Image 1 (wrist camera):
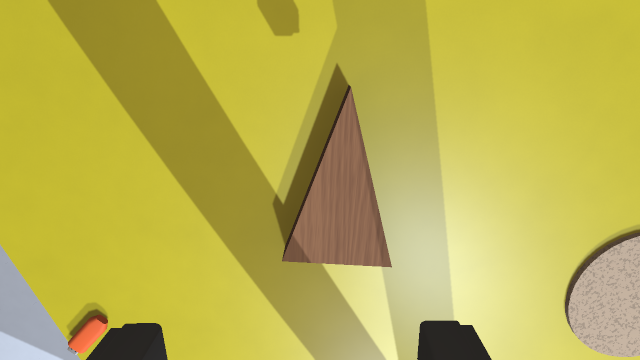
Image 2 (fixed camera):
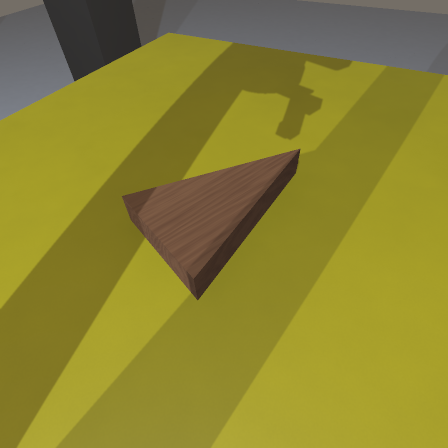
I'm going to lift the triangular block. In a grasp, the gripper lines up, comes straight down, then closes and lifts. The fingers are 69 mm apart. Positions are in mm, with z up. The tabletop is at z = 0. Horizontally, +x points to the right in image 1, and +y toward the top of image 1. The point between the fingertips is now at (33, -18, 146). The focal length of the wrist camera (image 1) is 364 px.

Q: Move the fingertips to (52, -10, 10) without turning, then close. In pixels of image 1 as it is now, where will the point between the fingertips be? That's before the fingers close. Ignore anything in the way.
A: (339, 171)

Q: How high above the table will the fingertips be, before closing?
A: 10 mm

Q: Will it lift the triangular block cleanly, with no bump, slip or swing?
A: Yes
